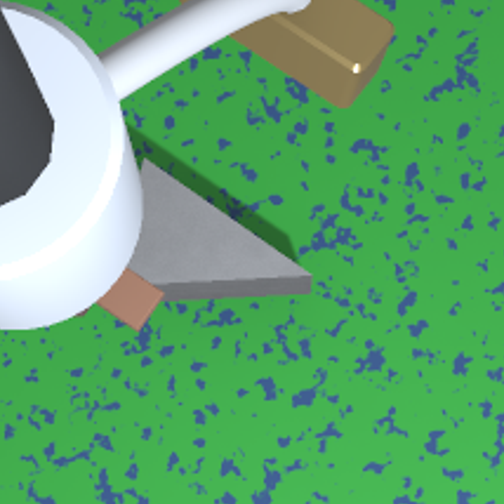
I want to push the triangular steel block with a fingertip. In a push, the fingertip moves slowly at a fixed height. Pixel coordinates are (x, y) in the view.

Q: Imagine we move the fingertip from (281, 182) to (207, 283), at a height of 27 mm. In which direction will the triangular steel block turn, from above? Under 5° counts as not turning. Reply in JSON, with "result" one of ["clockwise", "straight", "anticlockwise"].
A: {"result": "clockwise"}
